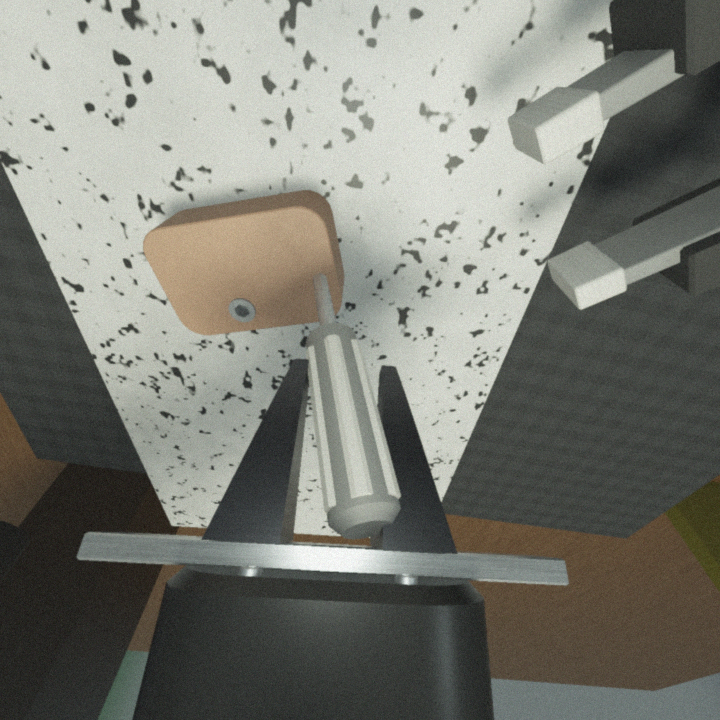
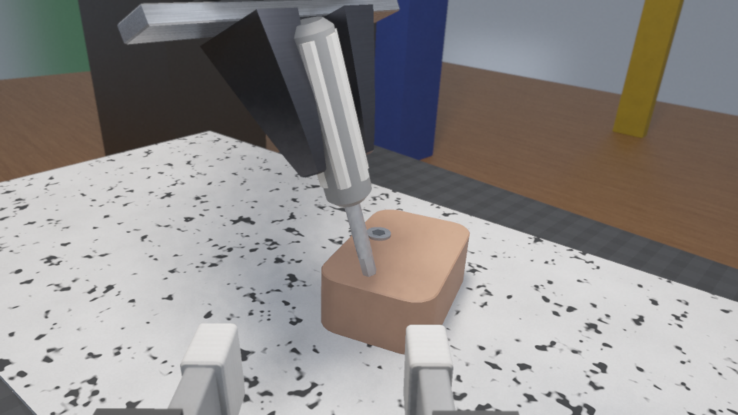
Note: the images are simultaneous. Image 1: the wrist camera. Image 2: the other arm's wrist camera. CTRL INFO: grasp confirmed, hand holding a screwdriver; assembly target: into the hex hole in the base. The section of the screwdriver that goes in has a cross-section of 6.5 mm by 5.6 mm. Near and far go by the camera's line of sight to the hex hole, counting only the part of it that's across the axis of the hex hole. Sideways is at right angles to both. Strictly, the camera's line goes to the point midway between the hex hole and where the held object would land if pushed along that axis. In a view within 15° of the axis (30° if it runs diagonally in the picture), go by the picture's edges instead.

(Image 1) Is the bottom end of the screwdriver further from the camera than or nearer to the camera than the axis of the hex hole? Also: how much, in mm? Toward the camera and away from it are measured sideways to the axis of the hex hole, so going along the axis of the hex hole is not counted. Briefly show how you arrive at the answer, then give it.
Image 1: tip at [319, 278], hex hole at [241, 311]
Image 2: tip at [369, 272], hex hole at [378, 232]
Let g be the gap along the axis, d the offset away from image 1's camera, and s the offset to the right in image 1
s ≈ 26.1 mm
In image 1 it looks -28.8 mm out along the axis: 0.58 g + 0.81 d - 0.1 s = -28.8
In image 2 it looks -17.6 mm out along the axis: 0.89 g + 0.38 d - 0.26 s = -17.6
Solving: g = 2.4 mm, d = -34.0 mm
Answer: nearer, 34.0 mm
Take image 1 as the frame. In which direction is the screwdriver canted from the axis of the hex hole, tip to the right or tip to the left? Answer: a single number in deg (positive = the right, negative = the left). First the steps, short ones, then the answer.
Tip at [319, 278]
50 mm back along its center line: [335, 361]
If it were straight, that would be at [303, 344]
The difference has a component of 37.6 px to the right
At about 2.93 px/mm, that's 37.6 / 2.93 = 12.8 mm
Its rear end leans asin(12.8 / 50) = 15° that way, so its tip points to the left
Answer: -15
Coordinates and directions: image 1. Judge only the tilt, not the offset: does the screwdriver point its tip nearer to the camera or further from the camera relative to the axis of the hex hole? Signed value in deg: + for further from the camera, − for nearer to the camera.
-4
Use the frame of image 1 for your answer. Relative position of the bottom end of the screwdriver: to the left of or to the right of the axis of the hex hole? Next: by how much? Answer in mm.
right, 26.1 mm
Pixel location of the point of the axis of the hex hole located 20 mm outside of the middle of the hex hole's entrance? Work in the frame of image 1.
[229, 334]
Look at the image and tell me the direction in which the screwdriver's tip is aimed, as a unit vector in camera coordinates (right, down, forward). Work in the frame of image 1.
[-0.19, -0.73, 0.66]
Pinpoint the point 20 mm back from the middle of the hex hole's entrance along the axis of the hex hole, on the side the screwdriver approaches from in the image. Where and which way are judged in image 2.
[380, 196]
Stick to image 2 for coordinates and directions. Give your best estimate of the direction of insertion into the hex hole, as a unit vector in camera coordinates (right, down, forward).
[-0.04, 0.91, 0.42]
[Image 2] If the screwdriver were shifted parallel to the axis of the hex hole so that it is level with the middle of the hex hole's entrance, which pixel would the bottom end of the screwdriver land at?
[369, 277]
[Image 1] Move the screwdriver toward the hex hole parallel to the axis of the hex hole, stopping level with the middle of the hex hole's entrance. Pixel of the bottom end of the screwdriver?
[319, 276]
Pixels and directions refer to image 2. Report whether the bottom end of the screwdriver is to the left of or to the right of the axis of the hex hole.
left
